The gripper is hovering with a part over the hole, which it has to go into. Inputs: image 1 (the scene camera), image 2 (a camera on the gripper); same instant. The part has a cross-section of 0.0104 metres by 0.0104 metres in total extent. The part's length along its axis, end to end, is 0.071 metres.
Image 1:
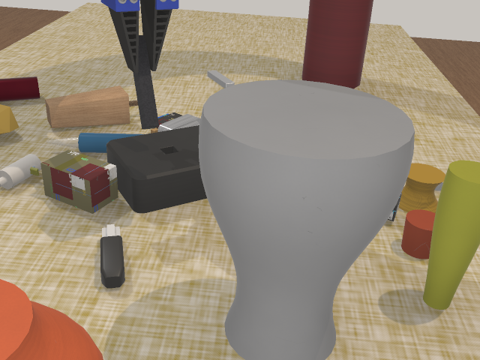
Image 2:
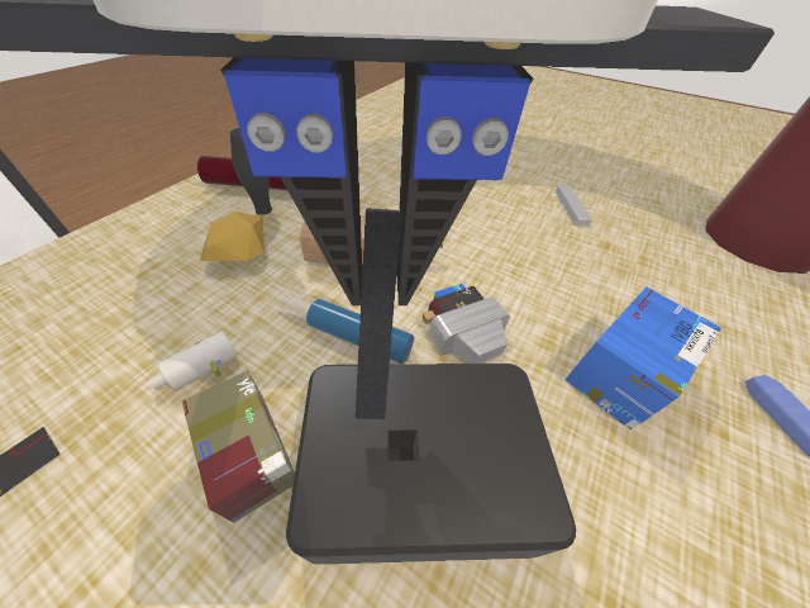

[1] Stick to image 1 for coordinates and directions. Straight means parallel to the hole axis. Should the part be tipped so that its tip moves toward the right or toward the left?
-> Its tip should move toward the left.

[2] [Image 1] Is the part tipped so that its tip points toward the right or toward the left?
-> Its tip points toward the right.

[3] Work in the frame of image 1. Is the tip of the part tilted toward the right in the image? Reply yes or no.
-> yes

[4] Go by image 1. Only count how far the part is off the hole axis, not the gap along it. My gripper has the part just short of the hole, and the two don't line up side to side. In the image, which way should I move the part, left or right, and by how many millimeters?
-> Right, 14.1 mm

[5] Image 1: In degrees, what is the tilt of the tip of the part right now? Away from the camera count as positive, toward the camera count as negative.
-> -31°
